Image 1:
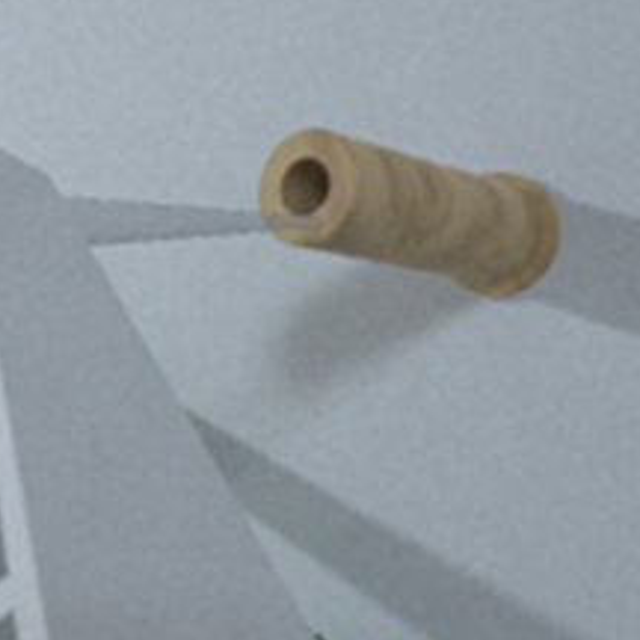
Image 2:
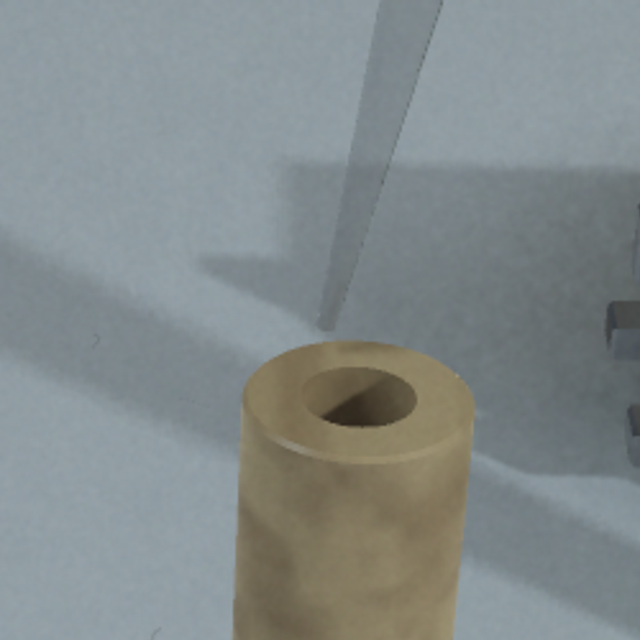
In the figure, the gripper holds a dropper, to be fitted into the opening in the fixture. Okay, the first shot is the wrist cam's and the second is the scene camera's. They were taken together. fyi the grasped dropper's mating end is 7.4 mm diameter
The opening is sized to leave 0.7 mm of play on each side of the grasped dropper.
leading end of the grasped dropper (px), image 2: (325, 327)
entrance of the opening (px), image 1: (304, 186)
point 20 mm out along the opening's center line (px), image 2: (374, 159)
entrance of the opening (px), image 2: (358, 396)
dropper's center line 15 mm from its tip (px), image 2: (371, 150)
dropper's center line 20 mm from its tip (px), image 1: (213, 222)
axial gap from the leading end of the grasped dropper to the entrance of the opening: 2.0 mm
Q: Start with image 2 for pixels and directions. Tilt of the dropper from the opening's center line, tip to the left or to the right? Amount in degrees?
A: 10° left
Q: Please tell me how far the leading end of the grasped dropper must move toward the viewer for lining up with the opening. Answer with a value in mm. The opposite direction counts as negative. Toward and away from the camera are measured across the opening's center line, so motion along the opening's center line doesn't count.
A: +6.8
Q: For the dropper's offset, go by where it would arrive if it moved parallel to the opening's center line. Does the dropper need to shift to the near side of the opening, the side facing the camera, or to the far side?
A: near
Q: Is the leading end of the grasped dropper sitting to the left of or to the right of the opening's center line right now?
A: left
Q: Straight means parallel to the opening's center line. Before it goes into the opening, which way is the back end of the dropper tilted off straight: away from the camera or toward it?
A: The back end is tilted 5° away from the camera.
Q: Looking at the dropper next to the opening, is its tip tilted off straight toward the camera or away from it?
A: Its tip is tilted off toward the camera.
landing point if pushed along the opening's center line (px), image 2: (324, 349)
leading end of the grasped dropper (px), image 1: (321, 222)
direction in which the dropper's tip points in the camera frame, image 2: [-0.19, 0.83, 0.52]
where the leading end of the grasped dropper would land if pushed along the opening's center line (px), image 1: (329, 224)
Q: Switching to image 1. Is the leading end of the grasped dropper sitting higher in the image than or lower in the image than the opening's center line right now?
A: lower
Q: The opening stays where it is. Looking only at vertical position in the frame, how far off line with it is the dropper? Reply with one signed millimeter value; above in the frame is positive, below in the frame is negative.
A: -4.4 mm
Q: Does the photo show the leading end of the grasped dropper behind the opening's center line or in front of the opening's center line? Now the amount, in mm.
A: 5.9 mm in front
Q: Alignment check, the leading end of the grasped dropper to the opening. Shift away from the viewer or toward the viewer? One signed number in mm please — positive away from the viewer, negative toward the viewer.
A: +5.9
